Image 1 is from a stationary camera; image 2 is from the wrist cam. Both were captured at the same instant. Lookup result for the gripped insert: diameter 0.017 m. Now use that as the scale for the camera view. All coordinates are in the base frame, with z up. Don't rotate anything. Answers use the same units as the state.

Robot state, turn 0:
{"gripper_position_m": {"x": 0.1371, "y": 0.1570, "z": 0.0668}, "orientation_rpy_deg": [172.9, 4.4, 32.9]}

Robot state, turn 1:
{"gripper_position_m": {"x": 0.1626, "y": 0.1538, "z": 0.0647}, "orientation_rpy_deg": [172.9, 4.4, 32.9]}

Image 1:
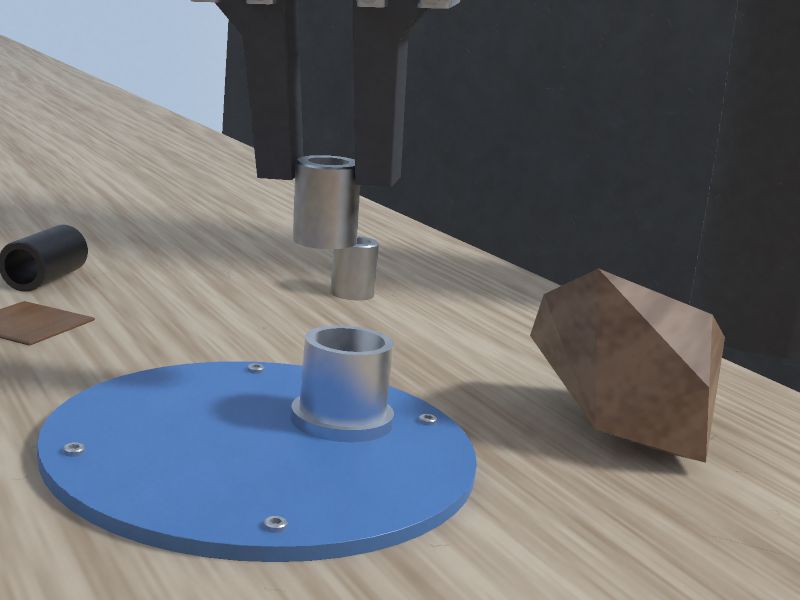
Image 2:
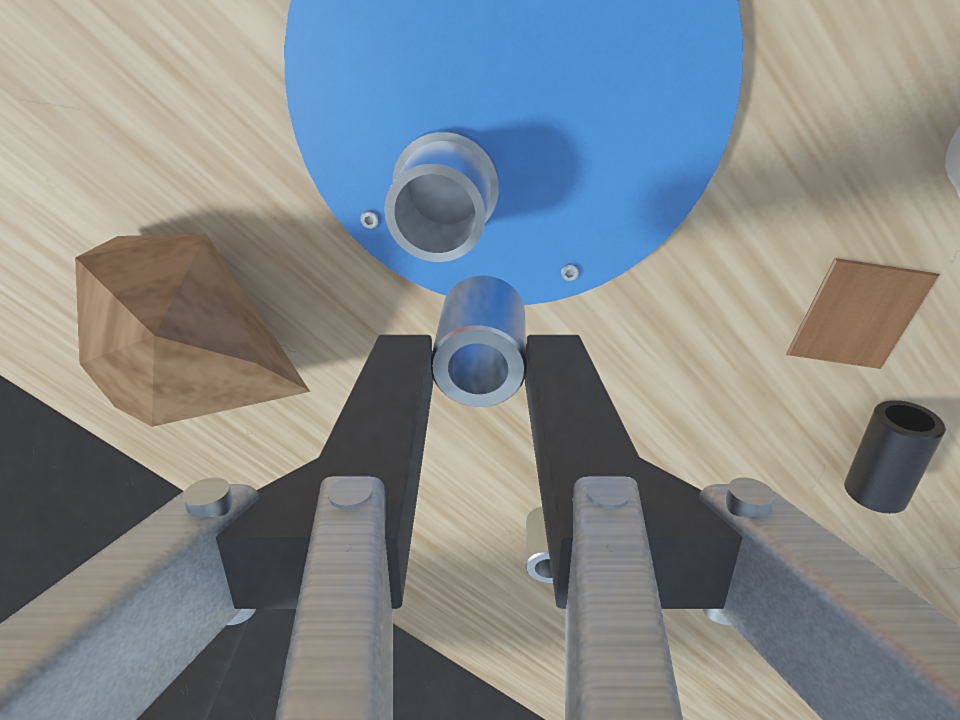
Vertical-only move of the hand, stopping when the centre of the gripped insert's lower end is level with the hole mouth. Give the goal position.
{"x": 0.1626, "y": 0.1538, "z": 0.0430}
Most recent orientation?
[172.9, 4.4, 32.9]
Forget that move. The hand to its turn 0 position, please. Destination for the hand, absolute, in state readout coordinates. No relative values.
{"x": 0.1371, "y": 0.1570, "z": 0.0668}
